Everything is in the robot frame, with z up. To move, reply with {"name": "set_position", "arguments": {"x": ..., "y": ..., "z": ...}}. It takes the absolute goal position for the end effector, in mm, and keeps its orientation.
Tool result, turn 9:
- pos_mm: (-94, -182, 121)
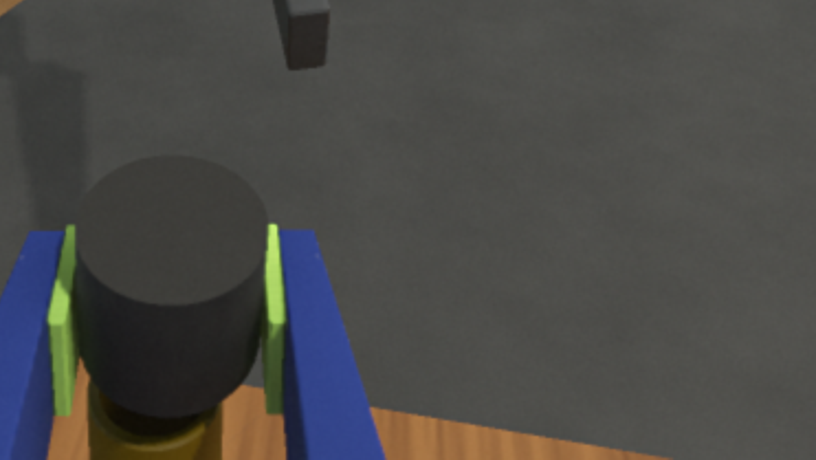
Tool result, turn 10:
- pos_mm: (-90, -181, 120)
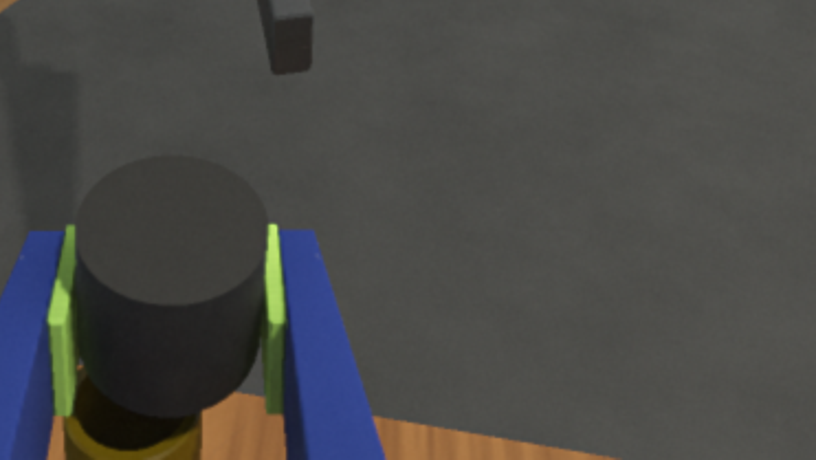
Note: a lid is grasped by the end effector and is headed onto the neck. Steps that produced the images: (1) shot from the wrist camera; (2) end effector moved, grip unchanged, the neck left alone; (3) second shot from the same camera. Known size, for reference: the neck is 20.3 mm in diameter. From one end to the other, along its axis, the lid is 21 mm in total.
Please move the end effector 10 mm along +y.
{"name": "set_position", "arguments": {"x": -90, "y": -171, "z": 120}}

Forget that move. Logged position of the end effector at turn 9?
(-94, -182, 121)
